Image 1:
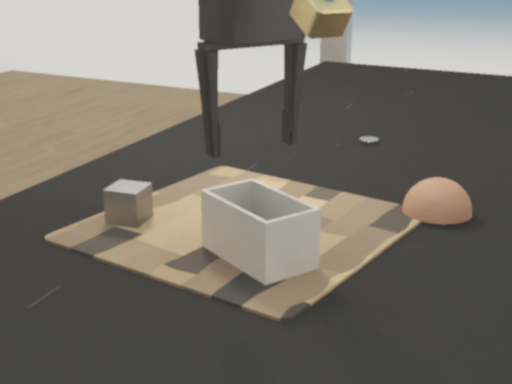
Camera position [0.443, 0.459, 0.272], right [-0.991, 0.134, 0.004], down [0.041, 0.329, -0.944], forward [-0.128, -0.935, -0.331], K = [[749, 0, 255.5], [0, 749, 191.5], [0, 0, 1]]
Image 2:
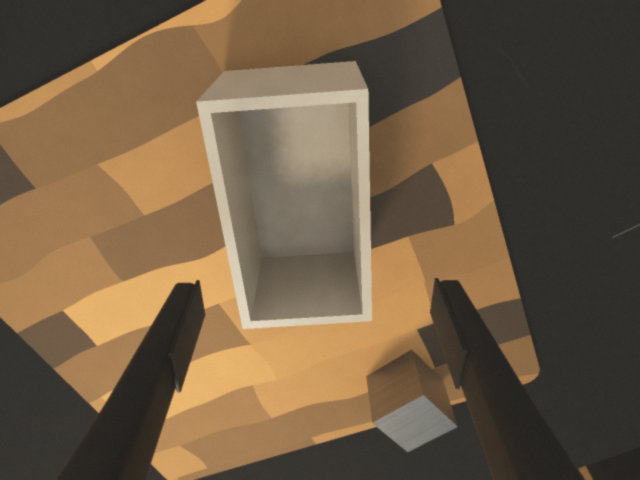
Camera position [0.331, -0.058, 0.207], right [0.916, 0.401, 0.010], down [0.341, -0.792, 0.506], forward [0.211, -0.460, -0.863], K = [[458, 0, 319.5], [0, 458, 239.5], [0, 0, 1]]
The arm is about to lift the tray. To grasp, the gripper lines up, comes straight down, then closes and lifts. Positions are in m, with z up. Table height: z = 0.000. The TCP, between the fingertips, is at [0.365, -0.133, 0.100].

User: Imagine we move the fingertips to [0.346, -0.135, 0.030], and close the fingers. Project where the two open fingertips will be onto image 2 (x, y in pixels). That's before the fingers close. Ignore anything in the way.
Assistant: [194, 183] and [355, 181]

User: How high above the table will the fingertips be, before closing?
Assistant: 0.030 m

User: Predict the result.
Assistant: A finger hits the tray on the way in.
